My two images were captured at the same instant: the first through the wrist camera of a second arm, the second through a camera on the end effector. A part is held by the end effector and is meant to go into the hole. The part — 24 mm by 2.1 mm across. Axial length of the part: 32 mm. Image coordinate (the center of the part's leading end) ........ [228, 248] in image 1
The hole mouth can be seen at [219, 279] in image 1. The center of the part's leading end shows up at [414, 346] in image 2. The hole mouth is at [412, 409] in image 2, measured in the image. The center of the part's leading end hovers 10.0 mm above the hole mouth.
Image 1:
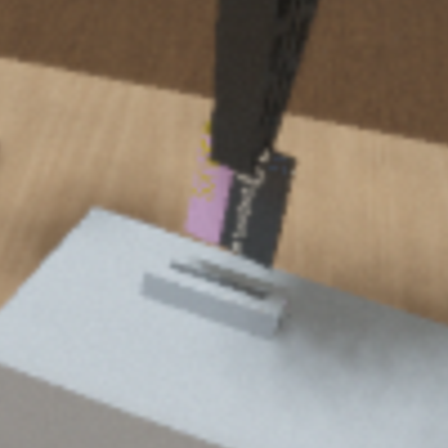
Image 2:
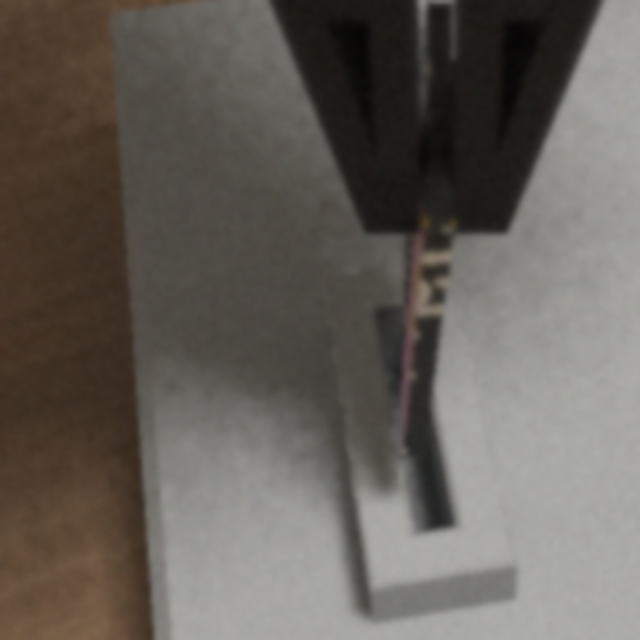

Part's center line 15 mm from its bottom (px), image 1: [239, 199]
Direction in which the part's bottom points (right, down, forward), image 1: [-0.12, 0.83, 0.54]
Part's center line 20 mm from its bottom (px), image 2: [428, 208]
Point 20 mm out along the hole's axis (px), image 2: [405, 290]
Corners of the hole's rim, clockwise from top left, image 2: [373, 305], [411, 299], [455, 524], [414, 530]
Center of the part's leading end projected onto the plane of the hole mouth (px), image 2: [417, 403]
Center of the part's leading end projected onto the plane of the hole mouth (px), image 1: [221, 281]

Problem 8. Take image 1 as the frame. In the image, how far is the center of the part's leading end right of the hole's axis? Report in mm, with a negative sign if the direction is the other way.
0.5

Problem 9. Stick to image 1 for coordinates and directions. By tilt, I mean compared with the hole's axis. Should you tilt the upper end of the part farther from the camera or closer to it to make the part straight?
farther

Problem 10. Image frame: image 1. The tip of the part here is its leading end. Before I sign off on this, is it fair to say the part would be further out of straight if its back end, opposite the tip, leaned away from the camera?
No

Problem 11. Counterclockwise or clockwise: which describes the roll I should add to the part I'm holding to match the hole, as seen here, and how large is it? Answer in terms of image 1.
Counterclockwise, 10°.

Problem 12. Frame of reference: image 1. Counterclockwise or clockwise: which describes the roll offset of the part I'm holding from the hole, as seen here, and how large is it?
Clockwise, 10°.

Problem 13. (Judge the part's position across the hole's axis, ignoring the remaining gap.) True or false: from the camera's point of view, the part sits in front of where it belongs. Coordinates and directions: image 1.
True

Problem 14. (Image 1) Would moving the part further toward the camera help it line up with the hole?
No

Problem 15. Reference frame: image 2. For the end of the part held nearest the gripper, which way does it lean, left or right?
right

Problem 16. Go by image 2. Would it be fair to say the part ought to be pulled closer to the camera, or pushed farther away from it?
pulled
